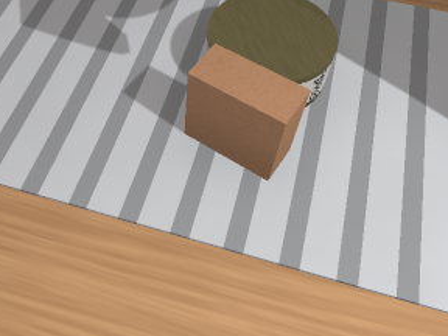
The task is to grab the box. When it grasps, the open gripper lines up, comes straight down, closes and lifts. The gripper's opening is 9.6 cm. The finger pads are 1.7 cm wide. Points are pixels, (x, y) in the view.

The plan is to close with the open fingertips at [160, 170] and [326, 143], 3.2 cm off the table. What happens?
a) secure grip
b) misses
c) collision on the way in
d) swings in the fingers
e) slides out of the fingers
e
